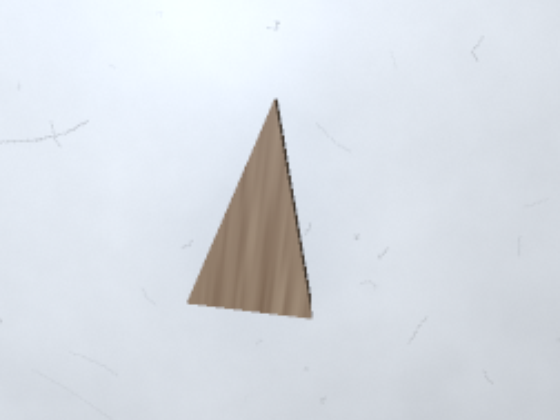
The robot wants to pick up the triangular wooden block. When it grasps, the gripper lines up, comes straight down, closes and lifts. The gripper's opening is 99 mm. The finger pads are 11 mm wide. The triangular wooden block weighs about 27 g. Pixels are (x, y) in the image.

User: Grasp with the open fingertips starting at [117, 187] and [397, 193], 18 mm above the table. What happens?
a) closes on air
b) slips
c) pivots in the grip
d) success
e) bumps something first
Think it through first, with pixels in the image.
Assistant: Way in: clear.
The fingers overlap it by 10 mm from their tips.
Width at the pads: 22 mm
Once gripped, the pads press on it about 15° from head-on.
Weight: about 27 g
Center of mass: [259, 235], 17 mm horizontally from the middle of where it's gripped
The pads can hold that.
Answer: d
